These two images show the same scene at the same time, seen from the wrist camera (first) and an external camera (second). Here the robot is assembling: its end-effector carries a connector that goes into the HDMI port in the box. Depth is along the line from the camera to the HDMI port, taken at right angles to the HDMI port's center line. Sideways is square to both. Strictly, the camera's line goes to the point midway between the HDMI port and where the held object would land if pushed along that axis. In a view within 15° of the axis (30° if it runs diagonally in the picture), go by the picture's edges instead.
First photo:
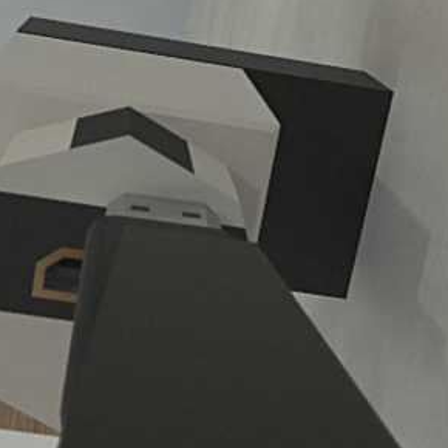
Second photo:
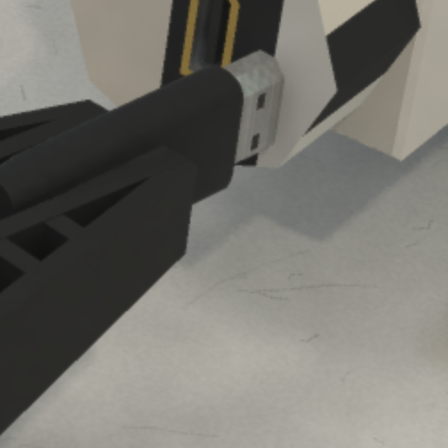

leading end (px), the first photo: [163, 213]
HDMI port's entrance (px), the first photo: [100, 279]
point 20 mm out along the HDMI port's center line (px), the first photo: [95, 340]
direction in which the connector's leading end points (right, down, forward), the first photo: [0.00, -0.47, 0.88]
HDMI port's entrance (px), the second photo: [210, 30]
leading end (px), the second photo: [267, 102]
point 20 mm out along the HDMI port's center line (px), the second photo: [121, 92]
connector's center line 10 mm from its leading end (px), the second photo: [213, 128]
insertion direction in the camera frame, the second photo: [0.68, -0.43, 0.60]
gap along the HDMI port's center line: 0.6 mm
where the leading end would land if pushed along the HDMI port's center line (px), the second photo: [270, 101]
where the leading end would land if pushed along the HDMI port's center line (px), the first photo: [163, 212]
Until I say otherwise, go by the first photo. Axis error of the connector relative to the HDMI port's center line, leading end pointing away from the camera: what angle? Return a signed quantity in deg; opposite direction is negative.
-10
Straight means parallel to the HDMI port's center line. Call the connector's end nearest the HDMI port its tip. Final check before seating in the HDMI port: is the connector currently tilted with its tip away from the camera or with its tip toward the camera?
It is tilted with its tip 10° toward the camera.
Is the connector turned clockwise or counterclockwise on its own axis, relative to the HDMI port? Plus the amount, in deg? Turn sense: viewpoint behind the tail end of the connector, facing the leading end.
1° counterclockwise
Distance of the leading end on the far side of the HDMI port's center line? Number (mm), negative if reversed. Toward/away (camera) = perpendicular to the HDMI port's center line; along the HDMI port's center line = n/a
-8.9
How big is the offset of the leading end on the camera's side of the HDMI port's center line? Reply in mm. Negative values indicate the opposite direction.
8.9
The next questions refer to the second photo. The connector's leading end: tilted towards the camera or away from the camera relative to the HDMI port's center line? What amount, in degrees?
6° towards
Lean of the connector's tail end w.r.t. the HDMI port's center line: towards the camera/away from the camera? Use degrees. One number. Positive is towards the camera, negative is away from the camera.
-6
